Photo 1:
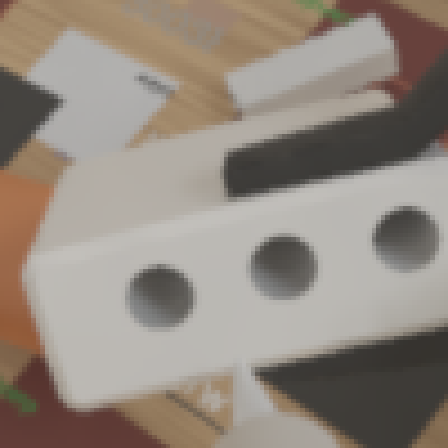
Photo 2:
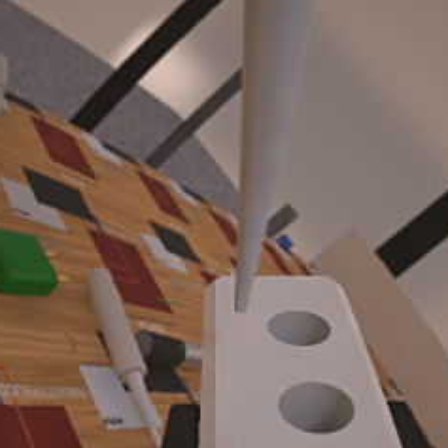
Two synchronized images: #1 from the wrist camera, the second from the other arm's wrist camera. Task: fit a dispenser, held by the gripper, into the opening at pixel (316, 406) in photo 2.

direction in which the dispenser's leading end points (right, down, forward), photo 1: [0.00, -0.37, 0.93]
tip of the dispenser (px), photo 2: [240, 309]
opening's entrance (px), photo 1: [283, 268]
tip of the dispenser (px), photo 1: [239, 365]
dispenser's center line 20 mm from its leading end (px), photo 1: [250, 401]
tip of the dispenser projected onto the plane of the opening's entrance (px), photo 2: [239, 363]
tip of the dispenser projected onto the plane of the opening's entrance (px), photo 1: [236, 343]
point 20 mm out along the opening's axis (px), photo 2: [333, 275]
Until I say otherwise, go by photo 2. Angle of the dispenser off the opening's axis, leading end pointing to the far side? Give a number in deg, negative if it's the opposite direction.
2
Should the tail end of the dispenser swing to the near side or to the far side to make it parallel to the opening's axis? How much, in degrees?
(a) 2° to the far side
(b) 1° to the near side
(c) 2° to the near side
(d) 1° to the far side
a
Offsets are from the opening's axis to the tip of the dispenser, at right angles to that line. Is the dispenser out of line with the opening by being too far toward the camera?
No
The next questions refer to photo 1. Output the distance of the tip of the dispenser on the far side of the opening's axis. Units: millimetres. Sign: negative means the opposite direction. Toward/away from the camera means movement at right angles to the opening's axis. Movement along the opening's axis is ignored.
10.7
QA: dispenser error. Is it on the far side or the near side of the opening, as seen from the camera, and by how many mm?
Far side, 10.7 mm
